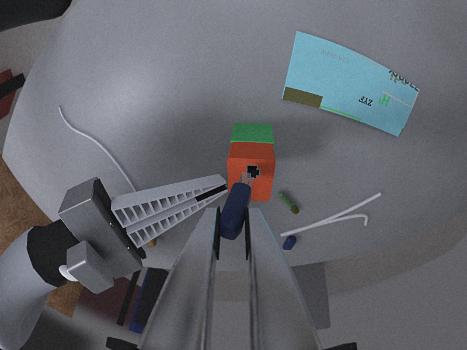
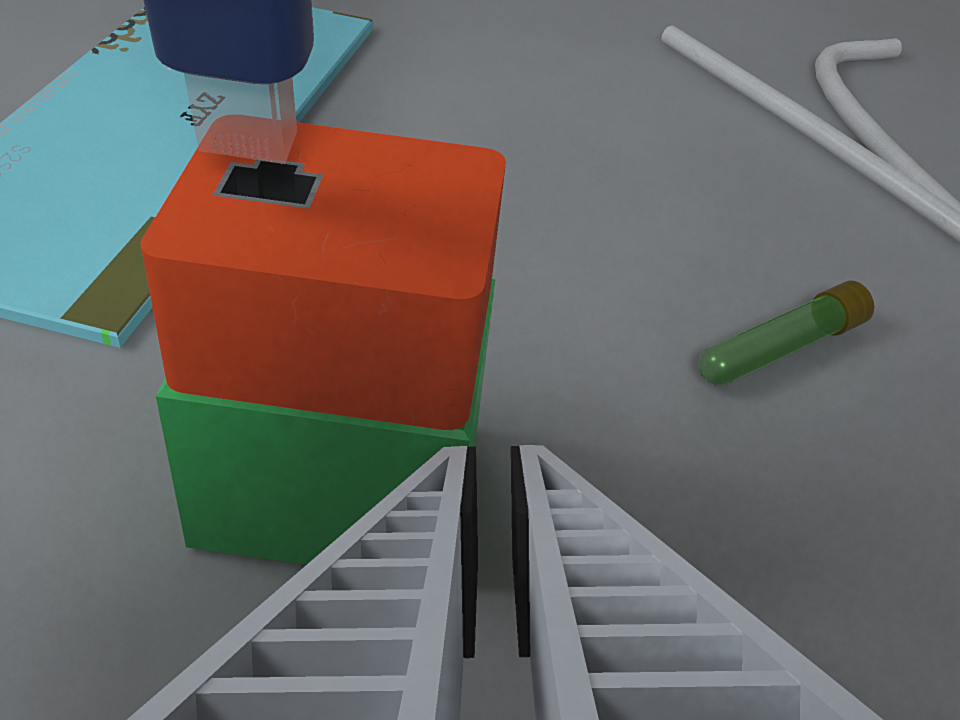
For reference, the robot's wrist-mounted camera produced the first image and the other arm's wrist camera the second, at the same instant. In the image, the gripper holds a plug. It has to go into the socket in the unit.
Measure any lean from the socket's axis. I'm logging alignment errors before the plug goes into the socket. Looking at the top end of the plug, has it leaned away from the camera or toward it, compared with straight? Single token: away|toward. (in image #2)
toward

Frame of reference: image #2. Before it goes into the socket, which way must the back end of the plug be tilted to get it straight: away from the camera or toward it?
The back end must be tilted 9° away from the camera.

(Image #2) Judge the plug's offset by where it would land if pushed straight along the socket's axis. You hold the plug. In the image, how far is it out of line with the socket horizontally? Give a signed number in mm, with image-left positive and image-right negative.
+2.3 mm

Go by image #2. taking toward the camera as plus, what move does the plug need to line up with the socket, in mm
-3.2 mm

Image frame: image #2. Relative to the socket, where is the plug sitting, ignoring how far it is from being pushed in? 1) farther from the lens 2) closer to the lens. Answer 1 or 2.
2

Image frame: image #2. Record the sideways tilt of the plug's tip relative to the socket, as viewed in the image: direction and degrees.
Right, 2°
